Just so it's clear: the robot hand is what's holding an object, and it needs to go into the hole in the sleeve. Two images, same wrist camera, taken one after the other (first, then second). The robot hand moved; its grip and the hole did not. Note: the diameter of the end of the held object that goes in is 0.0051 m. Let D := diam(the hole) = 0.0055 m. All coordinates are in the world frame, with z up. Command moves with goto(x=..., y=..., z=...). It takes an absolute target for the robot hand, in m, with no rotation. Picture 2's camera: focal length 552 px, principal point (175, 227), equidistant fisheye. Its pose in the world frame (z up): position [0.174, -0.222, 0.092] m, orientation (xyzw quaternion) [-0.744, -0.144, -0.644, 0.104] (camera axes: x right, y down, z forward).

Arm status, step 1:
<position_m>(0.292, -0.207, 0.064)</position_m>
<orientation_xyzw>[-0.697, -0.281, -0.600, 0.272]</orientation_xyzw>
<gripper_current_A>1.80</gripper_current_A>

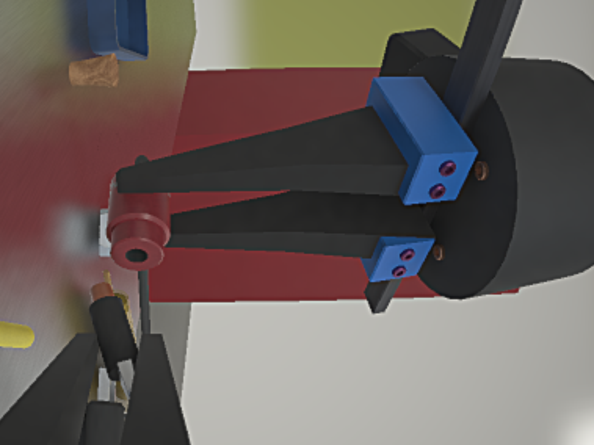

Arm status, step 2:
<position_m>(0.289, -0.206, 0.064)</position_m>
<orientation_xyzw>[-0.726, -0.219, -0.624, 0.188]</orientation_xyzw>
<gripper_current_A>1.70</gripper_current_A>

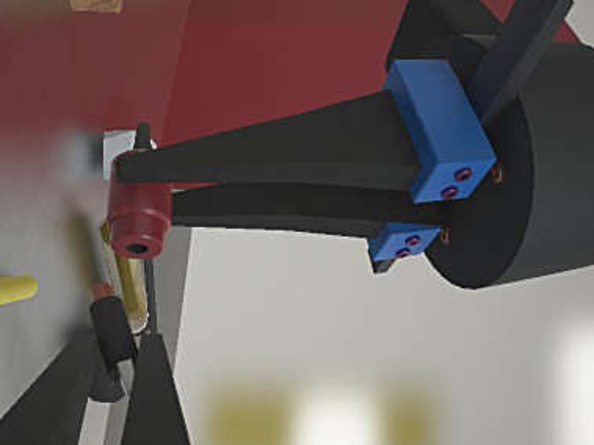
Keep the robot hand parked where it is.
goto(x=0.289, y=-0.206, z=0.064)
